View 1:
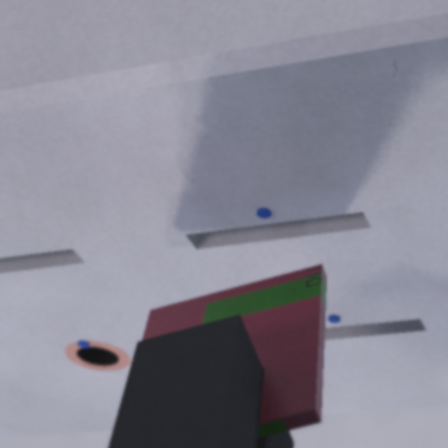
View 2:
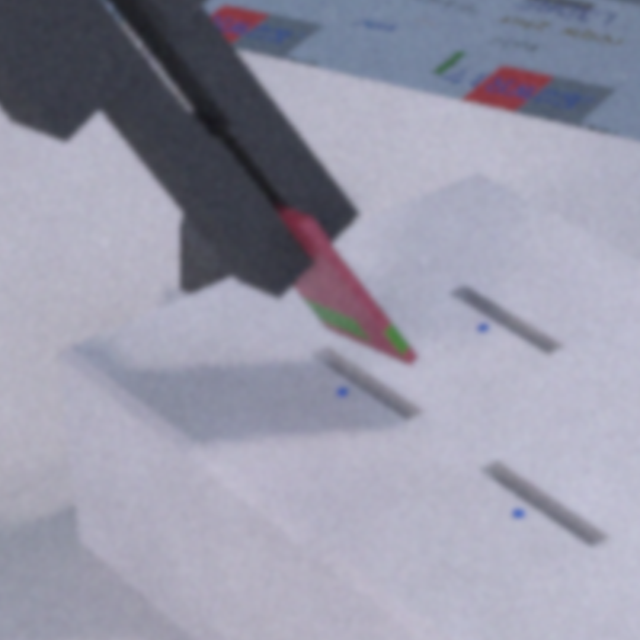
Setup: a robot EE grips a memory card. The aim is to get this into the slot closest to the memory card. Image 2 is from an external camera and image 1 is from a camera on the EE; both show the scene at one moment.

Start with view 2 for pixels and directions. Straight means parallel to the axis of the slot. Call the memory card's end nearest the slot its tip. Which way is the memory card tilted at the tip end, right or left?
Right
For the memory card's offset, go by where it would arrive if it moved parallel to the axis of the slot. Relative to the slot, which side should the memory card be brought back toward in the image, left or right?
Left
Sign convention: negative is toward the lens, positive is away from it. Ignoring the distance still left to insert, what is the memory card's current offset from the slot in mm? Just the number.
-4.0
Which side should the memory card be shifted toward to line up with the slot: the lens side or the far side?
the far side
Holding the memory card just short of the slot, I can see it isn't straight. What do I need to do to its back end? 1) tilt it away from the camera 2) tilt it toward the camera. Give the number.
1
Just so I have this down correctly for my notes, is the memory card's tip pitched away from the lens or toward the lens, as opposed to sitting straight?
Away
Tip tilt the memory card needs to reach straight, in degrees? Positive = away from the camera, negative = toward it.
-6°
